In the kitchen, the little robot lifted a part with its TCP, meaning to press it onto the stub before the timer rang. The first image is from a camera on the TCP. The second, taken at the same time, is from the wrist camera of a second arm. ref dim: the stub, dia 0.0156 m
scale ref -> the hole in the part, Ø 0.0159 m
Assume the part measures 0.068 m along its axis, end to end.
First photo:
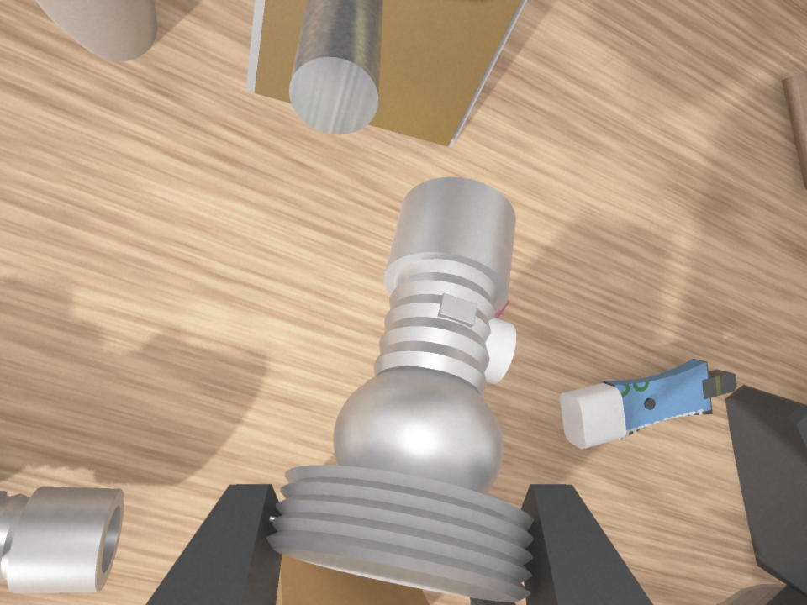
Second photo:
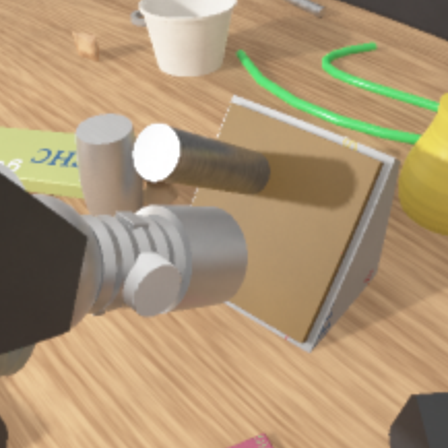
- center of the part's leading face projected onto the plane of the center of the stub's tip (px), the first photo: [456, 201]

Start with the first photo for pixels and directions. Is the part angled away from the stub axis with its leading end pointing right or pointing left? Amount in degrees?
right, 10°

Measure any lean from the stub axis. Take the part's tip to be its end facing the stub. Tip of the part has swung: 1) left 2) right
2
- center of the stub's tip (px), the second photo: [155, 151]
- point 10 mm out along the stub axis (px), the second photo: [132, 146]
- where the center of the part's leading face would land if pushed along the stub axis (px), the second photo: [219, 255]
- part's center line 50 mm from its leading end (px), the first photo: [416, 452]
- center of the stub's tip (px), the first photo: [334, 98]
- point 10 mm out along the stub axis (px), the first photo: [329, 135]
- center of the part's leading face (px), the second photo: [210, 255]
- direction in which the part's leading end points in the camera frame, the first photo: [0.18, -0.84, 0.50]
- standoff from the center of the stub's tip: 4 mm
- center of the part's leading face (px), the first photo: [457, 217]

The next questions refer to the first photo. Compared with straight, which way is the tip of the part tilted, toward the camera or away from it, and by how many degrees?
Toward the camera, 4°

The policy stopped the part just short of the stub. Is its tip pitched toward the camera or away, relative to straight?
Its tip is pitched toward the camera.

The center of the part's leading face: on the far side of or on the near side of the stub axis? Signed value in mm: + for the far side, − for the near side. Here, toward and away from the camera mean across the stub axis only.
25

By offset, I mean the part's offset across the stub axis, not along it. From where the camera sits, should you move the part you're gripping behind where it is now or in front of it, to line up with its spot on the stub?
In front
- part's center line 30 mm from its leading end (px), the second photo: [111, 262]

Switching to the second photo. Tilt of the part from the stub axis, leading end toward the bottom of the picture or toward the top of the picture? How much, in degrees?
up, 4°

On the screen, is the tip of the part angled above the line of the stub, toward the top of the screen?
Yes
